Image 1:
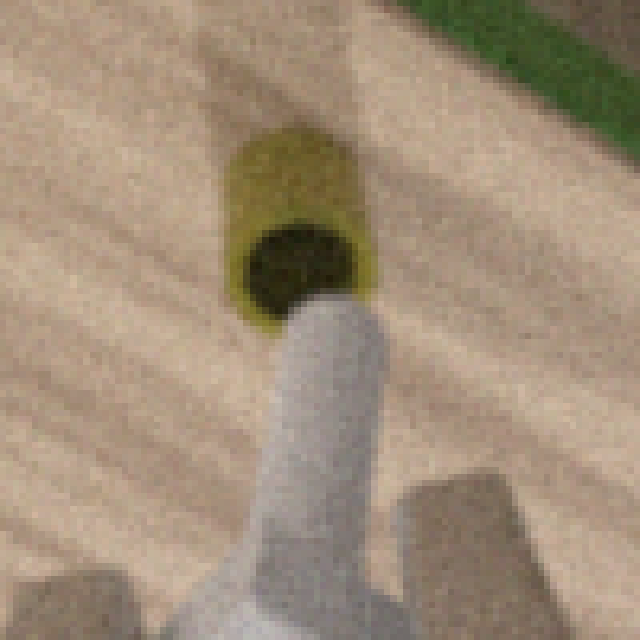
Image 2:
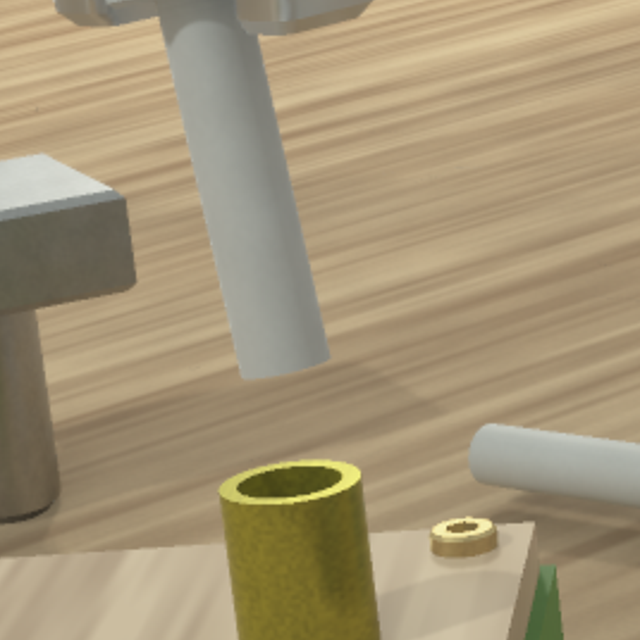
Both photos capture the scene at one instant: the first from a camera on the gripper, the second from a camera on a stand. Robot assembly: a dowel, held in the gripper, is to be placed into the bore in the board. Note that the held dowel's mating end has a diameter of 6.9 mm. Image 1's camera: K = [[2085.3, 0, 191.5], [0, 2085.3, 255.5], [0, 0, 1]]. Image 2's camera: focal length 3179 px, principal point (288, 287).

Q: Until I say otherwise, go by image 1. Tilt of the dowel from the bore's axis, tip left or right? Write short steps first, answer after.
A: Tip at (336, 341)
20 mm back along its center line: (308, 527)
If it were straight, that would be at (358, 515)
The difference has a component of 50.8 px left
At about 17.41 px/mm, that's 50.8 / 17.41 = 2.9 mm
Its rear end leans asin(2.9 / 20) = 8° that way, so its tip points right
Answer: right
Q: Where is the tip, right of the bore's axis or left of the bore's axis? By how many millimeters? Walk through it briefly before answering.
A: Tip at (336, 341), bore at (300, 274)
Gap along the axis ≈ 9.5 mm
Pushed straight in, it lands at (328, 273)
Its miss has a component of 27.3 px right
Scale that way ≈ 14.32 px/mm
Offset = 27.3 / 14.32 = 1.9 mm
Answer: 1.9 mm right
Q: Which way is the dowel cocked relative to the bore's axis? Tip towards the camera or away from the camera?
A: towards
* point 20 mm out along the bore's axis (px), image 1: (316, 427)
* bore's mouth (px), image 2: (289, 482)
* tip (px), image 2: (286, 367)
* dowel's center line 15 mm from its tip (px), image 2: (241, 174)
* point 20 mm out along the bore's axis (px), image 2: (258, 229)
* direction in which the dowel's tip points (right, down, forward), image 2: [0.22, 0.97, 0.11]
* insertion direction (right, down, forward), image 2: [0.12, 0.97, 0.23]
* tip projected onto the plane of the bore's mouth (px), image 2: (301, 487)
